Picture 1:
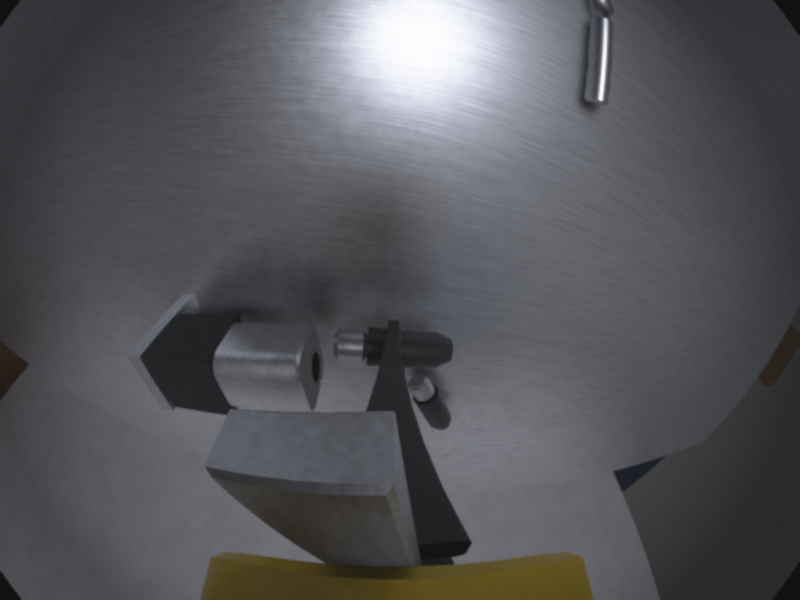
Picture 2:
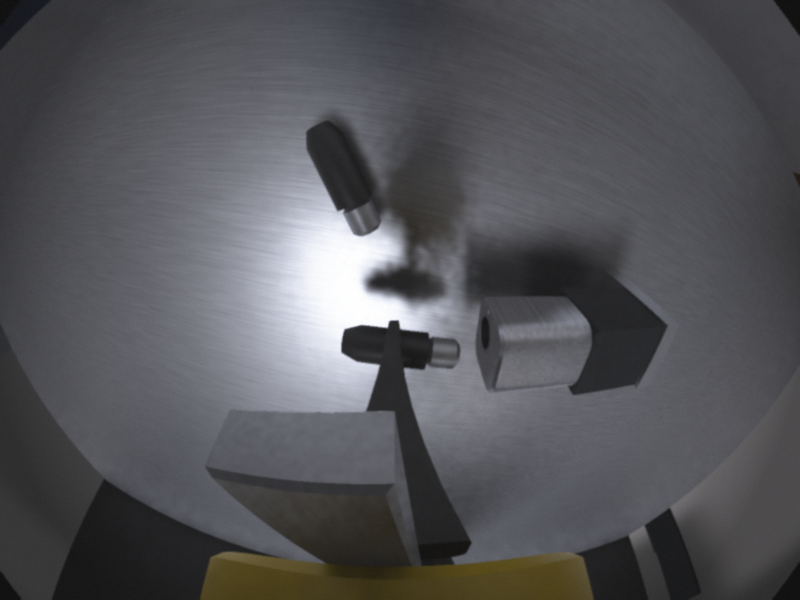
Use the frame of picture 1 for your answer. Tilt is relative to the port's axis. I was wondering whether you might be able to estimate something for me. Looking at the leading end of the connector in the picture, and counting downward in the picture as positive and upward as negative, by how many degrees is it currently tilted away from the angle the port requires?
-4.5°

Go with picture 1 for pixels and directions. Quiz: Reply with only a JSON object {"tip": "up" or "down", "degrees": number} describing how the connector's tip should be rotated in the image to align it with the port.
{"tip": "down", "degrees": 4.5}

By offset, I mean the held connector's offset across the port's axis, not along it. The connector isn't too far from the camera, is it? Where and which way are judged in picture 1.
No, it isn't.

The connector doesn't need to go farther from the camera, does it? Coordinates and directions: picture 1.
Yes, it does.

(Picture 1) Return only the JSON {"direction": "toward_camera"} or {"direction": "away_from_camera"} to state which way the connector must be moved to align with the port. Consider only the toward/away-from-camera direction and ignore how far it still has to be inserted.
{"direction": "away_from_camera"}

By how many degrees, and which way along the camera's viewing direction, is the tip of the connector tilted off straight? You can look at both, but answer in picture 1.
6.5° toward the camera

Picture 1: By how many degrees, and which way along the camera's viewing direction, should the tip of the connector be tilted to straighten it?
6.5° away from the camera

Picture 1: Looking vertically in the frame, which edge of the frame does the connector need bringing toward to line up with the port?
The bottom edge

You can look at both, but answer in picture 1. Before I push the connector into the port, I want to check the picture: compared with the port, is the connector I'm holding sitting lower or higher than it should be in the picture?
higher
